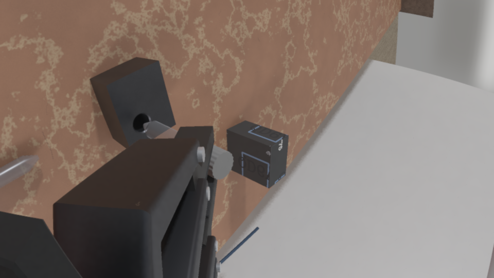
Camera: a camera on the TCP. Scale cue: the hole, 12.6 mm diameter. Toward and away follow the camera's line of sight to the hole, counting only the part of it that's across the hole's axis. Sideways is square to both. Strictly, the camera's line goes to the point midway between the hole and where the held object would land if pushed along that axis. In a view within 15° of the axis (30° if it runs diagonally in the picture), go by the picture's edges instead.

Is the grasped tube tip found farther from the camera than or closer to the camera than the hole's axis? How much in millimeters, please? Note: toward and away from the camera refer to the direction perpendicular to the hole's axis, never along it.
3.7 mm closer
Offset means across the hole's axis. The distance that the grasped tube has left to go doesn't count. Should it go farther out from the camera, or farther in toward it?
Farther out from the camera, 3.7 mm.
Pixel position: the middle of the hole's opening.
(142, 123)
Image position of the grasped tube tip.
(145, 125)
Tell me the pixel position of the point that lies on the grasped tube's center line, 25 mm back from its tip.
(167, 137)
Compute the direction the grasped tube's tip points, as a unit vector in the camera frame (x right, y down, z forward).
[-0.76, -0.30, 0.57]
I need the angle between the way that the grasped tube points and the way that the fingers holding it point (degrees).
50
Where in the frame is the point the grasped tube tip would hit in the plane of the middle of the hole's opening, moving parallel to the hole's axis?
(137, 121)
